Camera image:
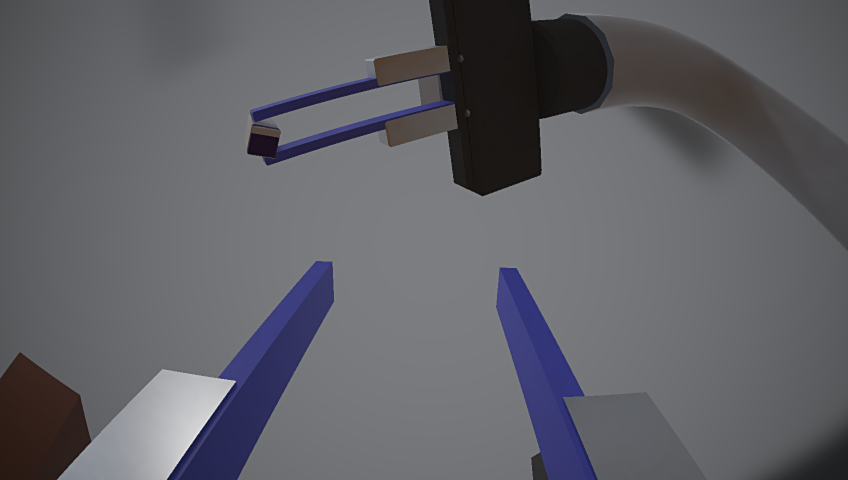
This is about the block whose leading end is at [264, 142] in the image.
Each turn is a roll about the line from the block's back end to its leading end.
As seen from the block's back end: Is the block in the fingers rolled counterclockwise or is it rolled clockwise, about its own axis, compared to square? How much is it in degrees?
counterclockwise, 27 degrees

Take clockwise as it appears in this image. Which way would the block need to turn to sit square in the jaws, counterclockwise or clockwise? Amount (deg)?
counterclockwise, 27 degrees
